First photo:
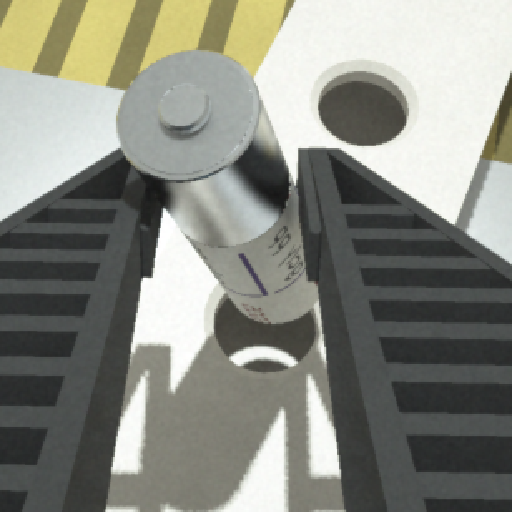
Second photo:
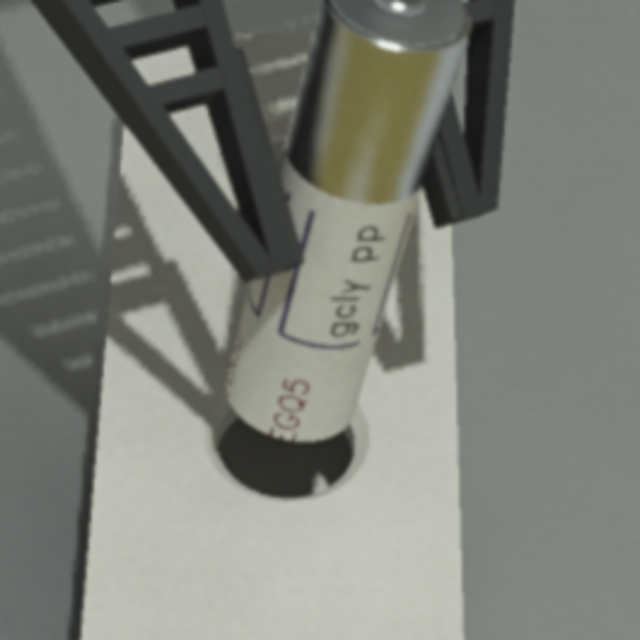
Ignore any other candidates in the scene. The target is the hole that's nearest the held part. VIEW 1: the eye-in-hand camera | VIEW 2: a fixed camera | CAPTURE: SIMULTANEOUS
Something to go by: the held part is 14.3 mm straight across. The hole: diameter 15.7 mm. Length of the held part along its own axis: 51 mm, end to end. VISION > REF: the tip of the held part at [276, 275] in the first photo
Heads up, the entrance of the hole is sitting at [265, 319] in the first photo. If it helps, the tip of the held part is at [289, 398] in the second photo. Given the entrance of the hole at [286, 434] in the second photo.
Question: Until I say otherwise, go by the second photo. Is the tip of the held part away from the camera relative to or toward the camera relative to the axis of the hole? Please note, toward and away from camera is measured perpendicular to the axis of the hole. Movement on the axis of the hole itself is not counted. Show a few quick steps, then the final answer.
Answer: The second photo: tip at [289, 398], hole at [286, 434]
The first photo: tip at [276, 275], hole at [265, 319]
Let g be the gap along the axis, d the offset away from the second photo's camera, and s the offset to the right in the second photo
s ≈ 0.1 mm
In the second photo it looks 3.9 mm out along the axis: 0.61 g + 0.8 d = 3.9
In the first photo it looks 6.3 mm out along the axis: 0.38 g - 0.88 d + 0.3 s = 6.3
Solving: g = 10.0 mm, d = -2.8 mm
Final answer: Toward

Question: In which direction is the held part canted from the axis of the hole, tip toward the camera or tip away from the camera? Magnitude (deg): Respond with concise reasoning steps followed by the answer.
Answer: If it were straight, the held part would be seen about 38° from end-on
It's seen about 50° from end-on
Its tail end leans 50 - 38 = 12° away from the camera, so its tip points toward the camera
Final answer: Toward, 12 degrees

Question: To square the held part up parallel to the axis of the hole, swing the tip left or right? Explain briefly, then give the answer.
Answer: Tip at [289, 398]
30 mm back along its center line: [350, 175]
If it were straight, that would be at [302, 209]
The difference has a component of 47.2 px right
At about 10.13 px/mm, that's 47.2 / 10.13 = 4.7 mm
Its tail end leans asin(4.7 / 30) = 9° that way, so its tip points left
Final answer: Right
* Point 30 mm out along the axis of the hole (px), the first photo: [275, 226]
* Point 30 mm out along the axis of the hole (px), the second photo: [298, 256]
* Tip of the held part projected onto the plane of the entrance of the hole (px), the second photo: [286, 454]
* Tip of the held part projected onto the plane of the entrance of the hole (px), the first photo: [273, 303]

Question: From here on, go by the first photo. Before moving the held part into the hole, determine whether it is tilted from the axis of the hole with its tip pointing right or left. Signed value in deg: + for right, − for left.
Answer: 12

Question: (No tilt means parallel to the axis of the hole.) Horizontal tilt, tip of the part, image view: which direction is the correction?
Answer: Left
